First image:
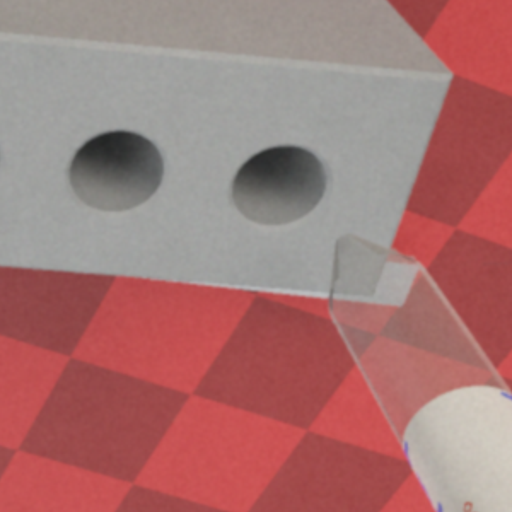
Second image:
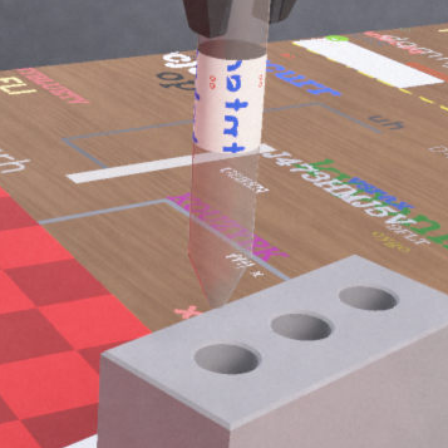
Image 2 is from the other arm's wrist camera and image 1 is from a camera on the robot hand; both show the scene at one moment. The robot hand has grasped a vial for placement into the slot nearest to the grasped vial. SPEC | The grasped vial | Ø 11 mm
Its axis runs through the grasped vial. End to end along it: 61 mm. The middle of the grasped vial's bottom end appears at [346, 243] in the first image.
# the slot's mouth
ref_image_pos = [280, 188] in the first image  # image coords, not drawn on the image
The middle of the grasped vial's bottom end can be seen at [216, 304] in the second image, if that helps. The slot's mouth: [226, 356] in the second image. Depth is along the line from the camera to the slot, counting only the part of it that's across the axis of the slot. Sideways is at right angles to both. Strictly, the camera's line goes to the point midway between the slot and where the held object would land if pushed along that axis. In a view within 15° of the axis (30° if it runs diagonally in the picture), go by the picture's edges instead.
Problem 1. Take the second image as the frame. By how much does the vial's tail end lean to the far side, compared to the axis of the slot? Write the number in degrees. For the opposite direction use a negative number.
-2

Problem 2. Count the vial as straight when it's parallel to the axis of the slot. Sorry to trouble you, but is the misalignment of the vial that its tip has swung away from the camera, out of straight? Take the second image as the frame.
Yes

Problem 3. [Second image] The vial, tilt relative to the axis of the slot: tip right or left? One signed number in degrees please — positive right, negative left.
1

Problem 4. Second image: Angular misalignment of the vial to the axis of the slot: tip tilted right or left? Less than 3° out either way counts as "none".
none

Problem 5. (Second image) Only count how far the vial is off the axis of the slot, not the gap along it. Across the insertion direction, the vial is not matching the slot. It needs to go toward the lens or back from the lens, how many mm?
Back from the lens, 3.7 mm.

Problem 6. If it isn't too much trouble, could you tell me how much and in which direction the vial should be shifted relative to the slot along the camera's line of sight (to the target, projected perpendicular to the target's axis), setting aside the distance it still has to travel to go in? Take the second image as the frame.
3.7 mm away from the camera
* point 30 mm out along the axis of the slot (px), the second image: [240, 203]
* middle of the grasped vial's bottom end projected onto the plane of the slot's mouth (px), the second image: [211, 365]
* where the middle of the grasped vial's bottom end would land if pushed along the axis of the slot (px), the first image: [316, 187]

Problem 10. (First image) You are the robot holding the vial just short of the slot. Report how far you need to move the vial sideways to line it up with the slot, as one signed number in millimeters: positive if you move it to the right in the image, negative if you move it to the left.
-3.9 mm
